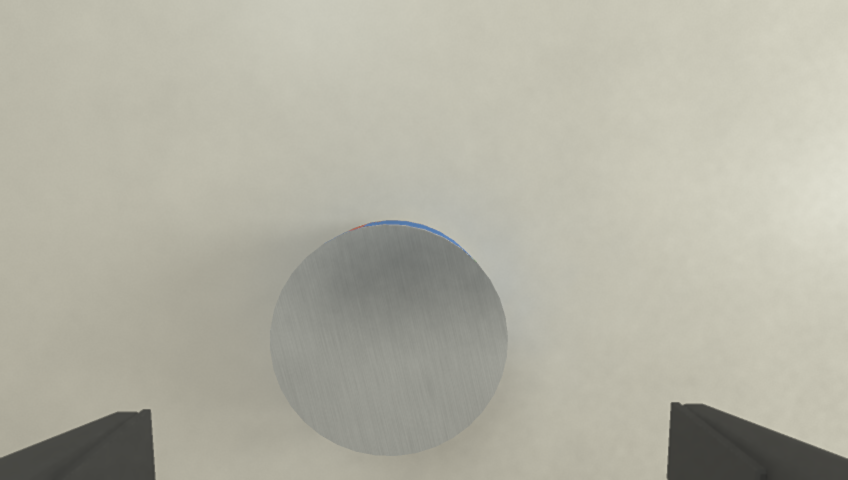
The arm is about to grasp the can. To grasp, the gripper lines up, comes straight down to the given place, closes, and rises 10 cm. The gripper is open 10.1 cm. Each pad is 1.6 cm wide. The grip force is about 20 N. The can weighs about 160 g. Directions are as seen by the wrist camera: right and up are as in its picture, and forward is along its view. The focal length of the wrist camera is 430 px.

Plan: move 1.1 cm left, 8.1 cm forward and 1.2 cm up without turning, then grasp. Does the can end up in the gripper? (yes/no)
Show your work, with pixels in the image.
Open fingertips: (258, 313) and (520, 311)
Their height above the table: 2.2 cm
Way in: clear.
The fingers overlap it by 1.3 cm from their tips.
Width at the pads: 8.4 cm
Once gripped, the pads press on it head-on.
Weight: about 160 g
Center of mass: (392, 328), 0.8 cm horizontally from the middle of where it's gripped
The pads can hold that.
Answer: yes
